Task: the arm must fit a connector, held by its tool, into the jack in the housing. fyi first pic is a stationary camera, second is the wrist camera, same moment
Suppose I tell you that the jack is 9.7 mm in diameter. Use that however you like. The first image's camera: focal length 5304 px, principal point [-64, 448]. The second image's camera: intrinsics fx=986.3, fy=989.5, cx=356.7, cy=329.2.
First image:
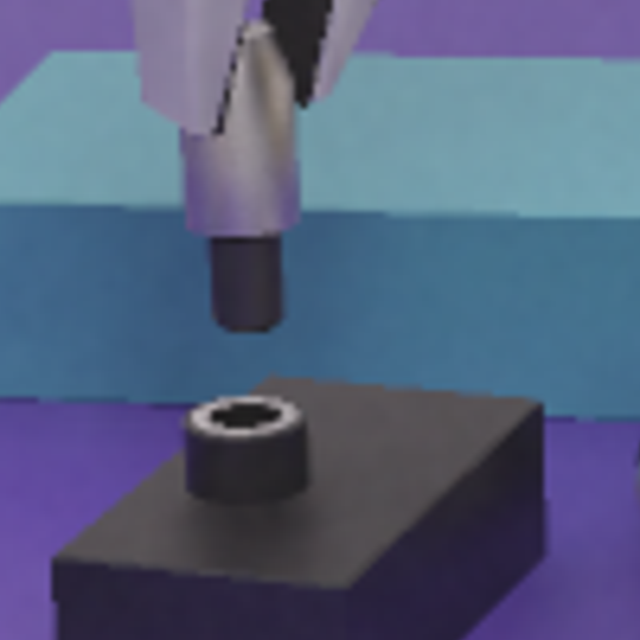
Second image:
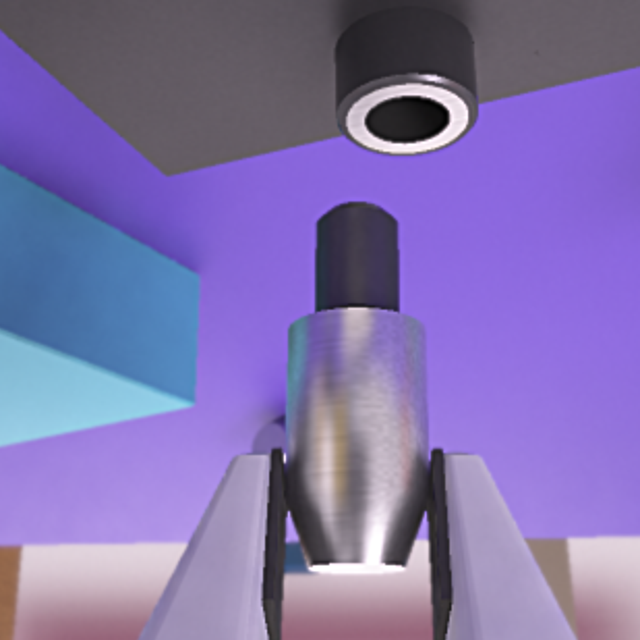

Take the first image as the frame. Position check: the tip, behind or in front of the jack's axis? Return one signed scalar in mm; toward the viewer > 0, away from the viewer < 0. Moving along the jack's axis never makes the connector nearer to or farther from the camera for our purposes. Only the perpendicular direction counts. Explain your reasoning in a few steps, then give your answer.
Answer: The first image: tip at [249, 327], jack at [244, 416]
The second image: tip at [357, 214], jack at [407, 120]
Let g be the gap along the axis, d the offset away from the first image's camera, and s the offset to the right in the first image
s ≈ 1.2 mm
In the first image it looks 11.4 mm out along the axis: 0.94 g + 0.33 d = 11.4
In the second image it looks -6.2 mm across the axis (right is positive): -0.76 d - 0.65 s = -6.2
Solving: g = 9.6 mm, d = 7.1 mm
Answer: -7.1
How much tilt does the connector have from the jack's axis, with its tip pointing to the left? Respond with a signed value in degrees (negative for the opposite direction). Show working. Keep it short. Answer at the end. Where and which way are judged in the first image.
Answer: Tip at [249, 327]
30 mm back along its center line: [236, 99]
If it were straight, that would be at [238, 101]
The difference has a component of 1.7 px to the left
At about 7.93 px/mm, that's 1.7 / 7.93 = 0.2 mm
Its rear end leans asin(0.2 / 30) = 0° that way
Answer: 0
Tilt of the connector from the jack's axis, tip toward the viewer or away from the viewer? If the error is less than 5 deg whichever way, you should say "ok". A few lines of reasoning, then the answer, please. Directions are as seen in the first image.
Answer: If it were straight, the connector would be seen about 72° from end-on
It's seen about 74° from end-on
Its rear end leans 74 - 72 = 2° away from the viewer, so its tip points toward the viewer
Answer: ok
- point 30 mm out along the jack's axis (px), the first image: [233, 191]
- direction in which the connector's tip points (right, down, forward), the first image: [0.07, 0.95, 0.29]
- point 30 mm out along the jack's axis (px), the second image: [420, 373]
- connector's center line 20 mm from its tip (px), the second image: [357, 385]
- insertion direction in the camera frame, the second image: [-0.02, -0.93, 0.36]
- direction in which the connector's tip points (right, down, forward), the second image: [0.00, -0.94, 0.33]
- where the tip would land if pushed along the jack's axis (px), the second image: [355, 141]
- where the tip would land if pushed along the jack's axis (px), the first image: [253, 397]
